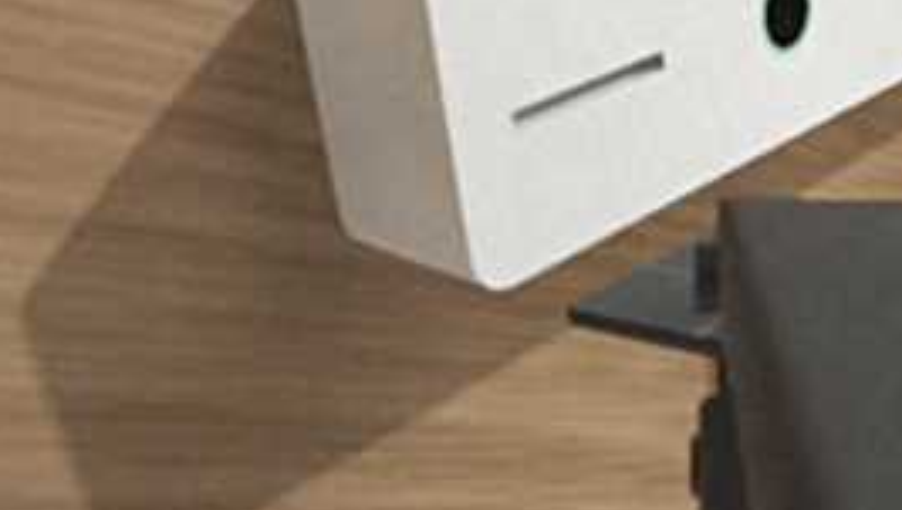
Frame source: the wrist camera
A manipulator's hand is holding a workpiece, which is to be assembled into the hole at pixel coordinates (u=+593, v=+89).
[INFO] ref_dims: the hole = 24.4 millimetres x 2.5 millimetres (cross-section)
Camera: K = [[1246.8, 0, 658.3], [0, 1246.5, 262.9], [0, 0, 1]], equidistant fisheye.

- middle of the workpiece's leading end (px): (647, 272)
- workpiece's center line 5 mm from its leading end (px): (679, 278)
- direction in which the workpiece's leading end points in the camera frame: [-0.70, -0.12, 0.70]

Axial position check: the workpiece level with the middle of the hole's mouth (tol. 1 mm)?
no
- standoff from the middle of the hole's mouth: 11 mm
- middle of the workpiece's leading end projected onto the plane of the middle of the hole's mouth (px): (578, 252)

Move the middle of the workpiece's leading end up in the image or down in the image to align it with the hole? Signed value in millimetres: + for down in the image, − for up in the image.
-18

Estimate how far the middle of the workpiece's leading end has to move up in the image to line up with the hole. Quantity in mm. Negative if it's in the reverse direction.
18

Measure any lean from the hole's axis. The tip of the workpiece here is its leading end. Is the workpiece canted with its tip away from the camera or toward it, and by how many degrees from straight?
Tip away from the camera, 5.5°

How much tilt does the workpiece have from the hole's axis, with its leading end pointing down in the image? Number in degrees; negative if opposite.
5.4

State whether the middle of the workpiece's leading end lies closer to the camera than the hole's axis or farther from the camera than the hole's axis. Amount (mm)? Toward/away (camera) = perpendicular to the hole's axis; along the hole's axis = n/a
4 mm farther

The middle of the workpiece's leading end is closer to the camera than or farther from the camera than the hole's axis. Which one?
farther
